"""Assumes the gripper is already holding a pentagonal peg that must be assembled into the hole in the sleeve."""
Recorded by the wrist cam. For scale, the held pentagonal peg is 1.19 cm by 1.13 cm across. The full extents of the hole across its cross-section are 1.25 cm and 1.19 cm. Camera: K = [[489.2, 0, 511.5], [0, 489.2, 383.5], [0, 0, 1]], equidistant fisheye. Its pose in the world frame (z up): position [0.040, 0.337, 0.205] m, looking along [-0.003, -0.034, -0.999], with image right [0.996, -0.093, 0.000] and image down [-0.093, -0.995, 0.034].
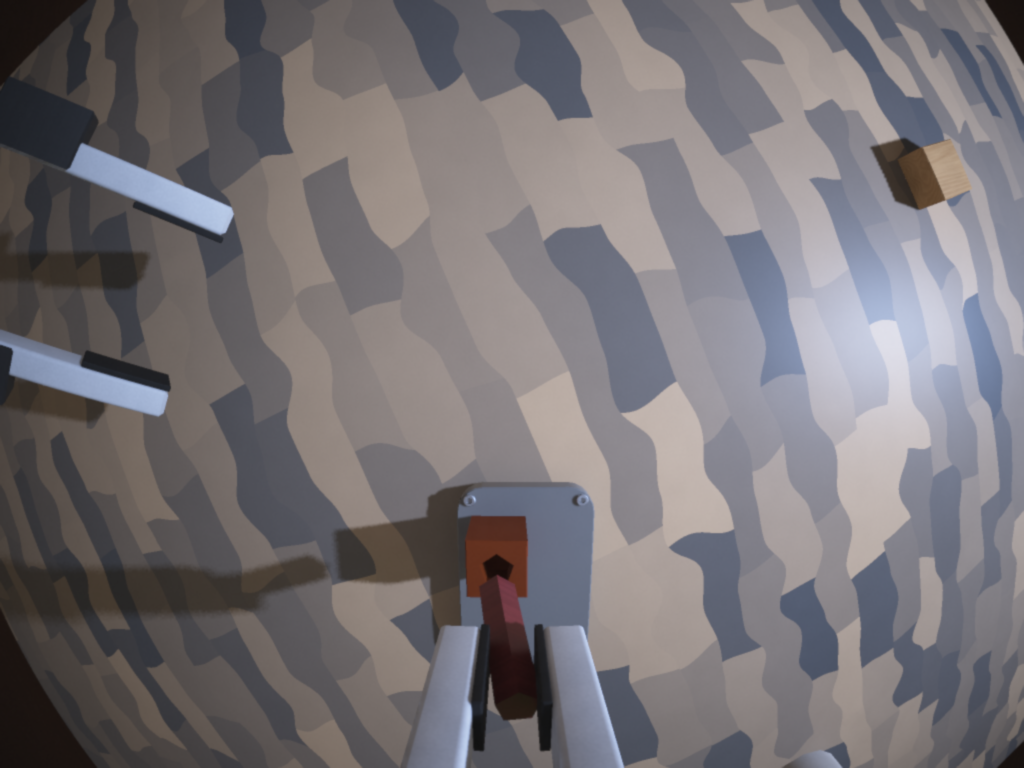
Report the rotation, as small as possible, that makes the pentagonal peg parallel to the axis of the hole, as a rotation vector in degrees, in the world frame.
[-11, -6, 0]
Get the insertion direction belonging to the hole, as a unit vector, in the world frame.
[0.00, 0.00, -1.00]
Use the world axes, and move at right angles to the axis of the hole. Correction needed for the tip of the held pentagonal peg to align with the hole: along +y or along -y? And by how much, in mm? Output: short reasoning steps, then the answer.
Move right ≈ -0.6 mm, along [0.99, -0.16, 0.00]
Move farther from the camera ≈ -1.4 mm, along [-0.16, -0.99, 0.00]
y: -0.6 × -0.16 + -1.4 × -0.99 = 1.5 mm
Answer: +y, 1.5 mm
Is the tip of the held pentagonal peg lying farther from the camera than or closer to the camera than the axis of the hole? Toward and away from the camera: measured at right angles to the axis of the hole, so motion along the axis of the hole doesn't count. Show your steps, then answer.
Tip at (496, 589), hole at (496, 570)
Gap along the axis ≈ 13.5 mm
Pushed straight in, it lands at (498, 573)
Its miss has a component of 3.4 px farther from the camera
Scale that way ≈ 2.47 px/mm
Offset = 3.4 / 2.47 = 1.4 mm
Answer: farther
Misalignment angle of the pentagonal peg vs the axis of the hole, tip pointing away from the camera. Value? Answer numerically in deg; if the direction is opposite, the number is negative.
-10
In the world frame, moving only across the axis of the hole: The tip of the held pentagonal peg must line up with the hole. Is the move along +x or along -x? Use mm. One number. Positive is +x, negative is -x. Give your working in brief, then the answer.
Move right ≈ -0.6 mm, along [0.99, -0.16, 0.00]
Move farther from the camera ≈ -1.4 mm, along [-0.16, -0.99, 0.00]
x: -0.6 × 0.99 + -1.4 × -0.16 = -0.4 mm
Answer: -0.4
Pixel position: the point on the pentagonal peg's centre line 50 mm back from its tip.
(517, 700)
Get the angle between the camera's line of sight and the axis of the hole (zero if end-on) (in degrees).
24°
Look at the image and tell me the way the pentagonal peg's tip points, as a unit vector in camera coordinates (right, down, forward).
[-0.13, -0.22, 0.97]
